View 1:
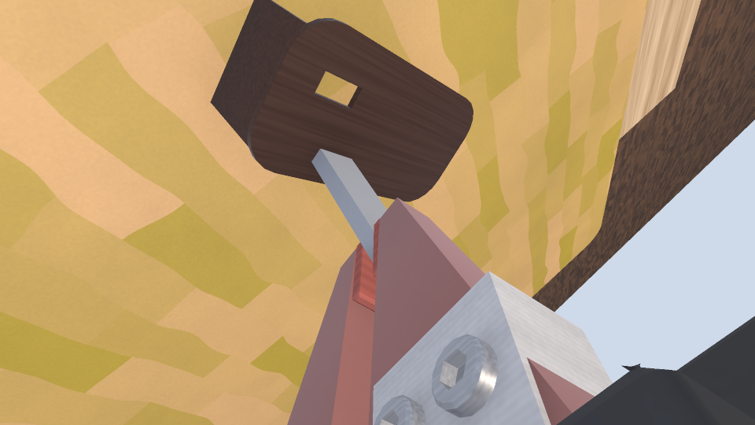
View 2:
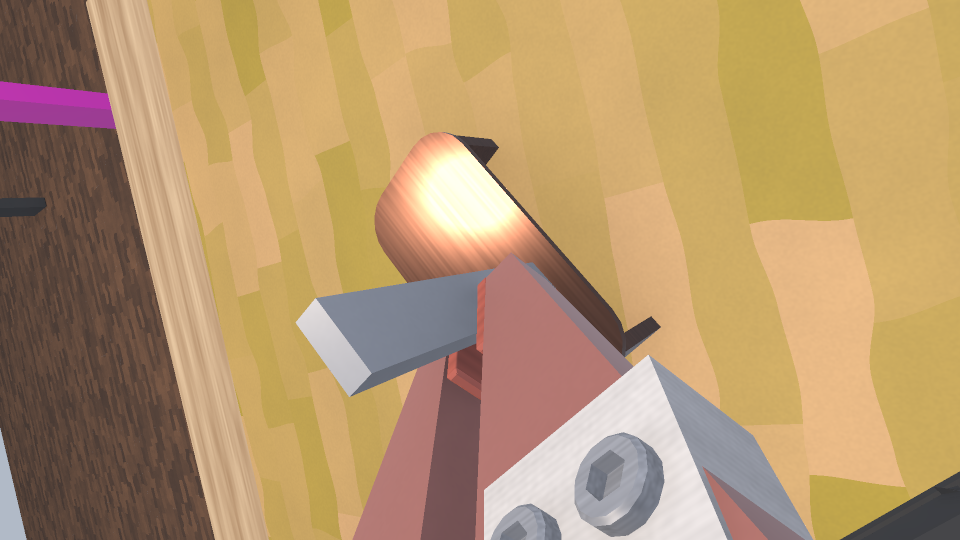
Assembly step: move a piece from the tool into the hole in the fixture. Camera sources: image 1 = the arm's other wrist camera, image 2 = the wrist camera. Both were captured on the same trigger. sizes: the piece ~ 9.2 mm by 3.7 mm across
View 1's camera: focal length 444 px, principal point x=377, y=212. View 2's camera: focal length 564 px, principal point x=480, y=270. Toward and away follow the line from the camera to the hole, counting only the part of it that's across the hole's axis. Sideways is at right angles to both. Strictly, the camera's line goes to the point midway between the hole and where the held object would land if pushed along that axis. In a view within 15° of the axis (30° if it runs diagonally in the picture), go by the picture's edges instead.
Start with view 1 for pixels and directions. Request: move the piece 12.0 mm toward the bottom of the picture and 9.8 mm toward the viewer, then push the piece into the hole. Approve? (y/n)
No. That move goes the wrong way. Tilt the piece's back end 9° toward the top of the picture, pivoting on its tip. Shift the piece 12.0 mm toward the top of the picture and 9.8 mm toward the viewer. Then slide it straight in.
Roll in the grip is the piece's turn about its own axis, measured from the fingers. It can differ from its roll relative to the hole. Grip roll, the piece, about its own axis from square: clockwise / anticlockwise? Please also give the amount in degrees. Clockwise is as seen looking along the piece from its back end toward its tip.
0°
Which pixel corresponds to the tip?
x=332, y=160
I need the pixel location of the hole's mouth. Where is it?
x=339, y=91
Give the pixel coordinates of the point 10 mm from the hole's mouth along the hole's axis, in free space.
x=367, y=112
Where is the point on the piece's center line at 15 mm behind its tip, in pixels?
x=361, y=205
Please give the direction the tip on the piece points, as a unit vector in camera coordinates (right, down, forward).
[-0.46, -0.68, 0.58]
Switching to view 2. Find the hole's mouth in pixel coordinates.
x=519, y=355
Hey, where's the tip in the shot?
x=541, y=286
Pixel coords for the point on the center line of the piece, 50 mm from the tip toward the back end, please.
x=385, y=331
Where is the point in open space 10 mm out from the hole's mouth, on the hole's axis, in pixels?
x=492, y=368
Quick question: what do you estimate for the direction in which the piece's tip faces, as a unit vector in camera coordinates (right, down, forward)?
[0.44, -0.07, 0.90]
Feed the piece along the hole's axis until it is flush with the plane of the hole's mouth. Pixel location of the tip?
x=544, y=285
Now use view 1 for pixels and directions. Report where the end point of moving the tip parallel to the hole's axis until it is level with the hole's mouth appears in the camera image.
x=329, y=157
